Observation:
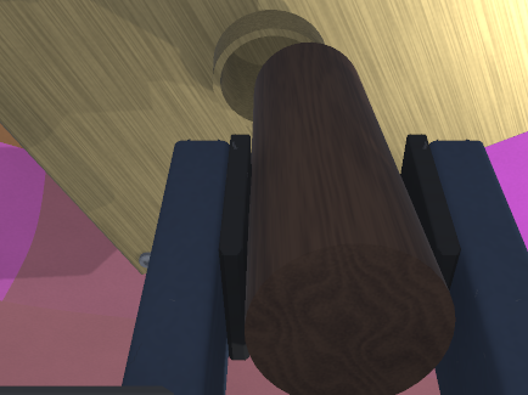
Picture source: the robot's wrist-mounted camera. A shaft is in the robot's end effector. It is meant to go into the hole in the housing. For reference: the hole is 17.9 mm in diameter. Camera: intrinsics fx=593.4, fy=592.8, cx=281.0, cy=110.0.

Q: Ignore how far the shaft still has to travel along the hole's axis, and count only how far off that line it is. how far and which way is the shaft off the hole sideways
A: 5.5 mm right
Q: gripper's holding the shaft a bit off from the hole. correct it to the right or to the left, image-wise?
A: to the left
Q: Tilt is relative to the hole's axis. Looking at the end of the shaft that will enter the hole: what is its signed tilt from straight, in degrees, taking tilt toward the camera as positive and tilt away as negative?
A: -11°
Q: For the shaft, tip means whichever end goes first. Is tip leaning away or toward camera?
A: away
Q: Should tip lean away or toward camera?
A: toward
